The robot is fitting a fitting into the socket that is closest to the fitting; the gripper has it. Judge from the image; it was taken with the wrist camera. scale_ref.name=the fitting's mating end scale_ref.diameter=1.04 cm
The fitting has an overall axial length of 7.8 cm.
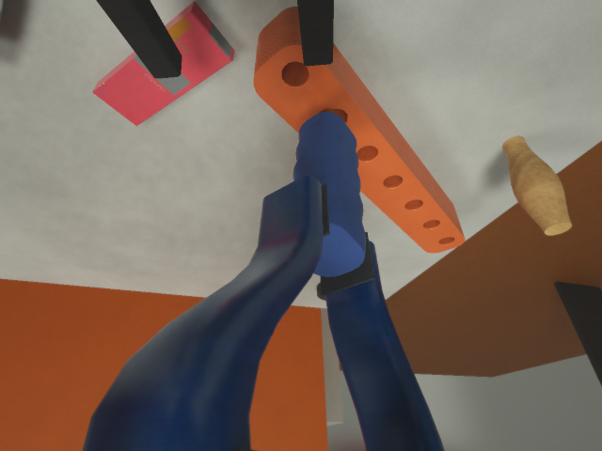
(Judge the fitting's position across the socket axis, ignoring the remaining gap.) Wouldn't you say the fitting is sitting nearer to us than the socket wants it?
Yes
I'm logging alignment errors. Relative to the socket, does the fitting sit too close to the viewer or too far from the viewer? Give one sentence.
It sits too close to the viewer.
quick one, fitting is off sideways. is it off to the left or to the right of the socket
to the left
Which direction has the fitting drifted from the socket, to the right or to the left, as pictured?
It has drifted to the left.
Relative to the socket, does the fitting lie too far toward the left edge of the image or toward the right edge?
It lies too far toward the left edge.
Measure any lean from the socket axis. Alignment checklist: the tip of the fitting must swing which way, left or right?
left
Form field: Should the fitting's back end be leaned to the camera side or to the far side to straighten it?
The back end should be leaned 13° to the far side.
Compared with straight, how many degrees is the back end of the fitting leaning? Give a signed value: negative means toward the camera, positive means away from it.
-13°
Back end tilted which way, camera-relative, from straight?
Toward the camera.
